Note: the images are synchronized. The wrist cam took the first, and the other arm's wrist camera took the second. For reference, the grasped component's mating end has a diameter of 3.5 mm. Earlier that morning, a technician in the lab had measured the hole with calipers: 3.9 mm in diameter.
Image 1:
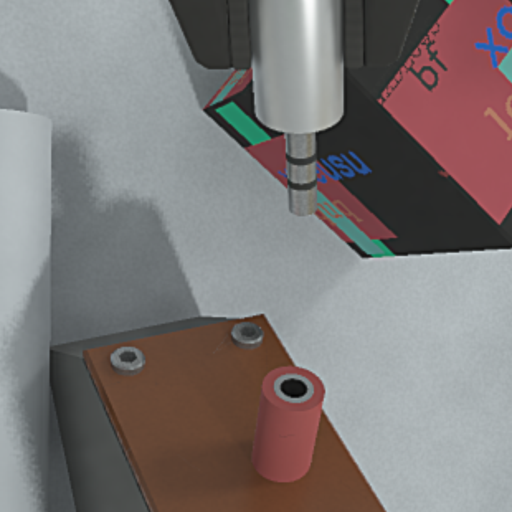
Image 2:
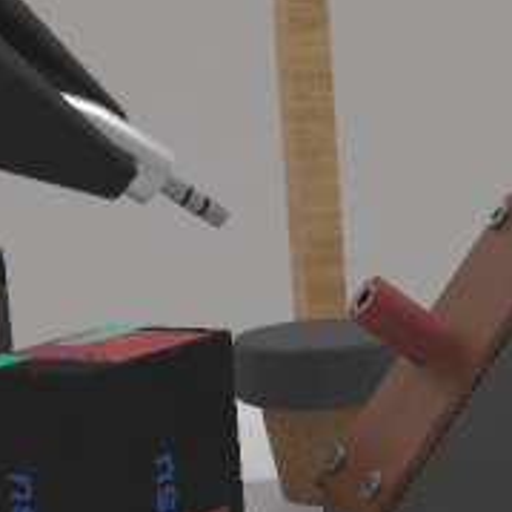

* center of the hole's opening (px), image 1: [293, 388]
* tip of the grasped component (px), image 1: [303, 211]
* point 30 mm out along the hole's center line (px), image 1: [324, 212]
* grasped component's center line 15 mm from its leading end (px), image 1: [299, 101]
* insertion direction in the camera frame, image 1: [-0.18, 0.74, 0.65]
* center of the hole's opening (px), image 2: [364, 297]
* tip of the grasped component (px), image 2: [223, 219]
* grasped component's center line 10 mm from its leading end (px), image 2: [175, 189]
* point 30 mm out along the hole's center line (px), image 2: [223, 198]
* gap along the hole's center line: 28.3 mm
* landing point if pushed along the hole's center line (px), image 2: [356, 313]
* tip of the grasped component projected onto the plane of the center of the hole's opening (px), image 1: [276, 375]
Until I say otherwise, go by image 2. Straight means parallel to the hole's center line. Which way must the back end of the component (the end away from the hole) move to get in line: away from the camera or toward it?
Away from the camera
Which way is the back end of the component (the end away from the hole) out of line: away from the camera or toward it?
Toward it
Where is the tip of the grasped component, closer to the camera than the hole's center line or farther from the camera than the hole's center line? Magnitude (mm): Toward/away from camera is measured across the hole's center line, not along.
1.5 mm closer
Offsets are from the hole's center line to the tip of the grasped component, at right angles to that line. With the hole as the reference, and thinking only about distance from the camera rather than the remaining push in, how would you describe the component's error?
Closer to the camera than the target
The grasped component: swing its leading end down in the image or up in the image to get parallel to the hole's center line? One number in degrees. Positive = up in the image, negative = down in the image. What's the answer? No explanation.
-3
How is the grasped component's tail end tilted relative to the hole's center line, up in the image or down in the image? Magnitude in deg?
3° down
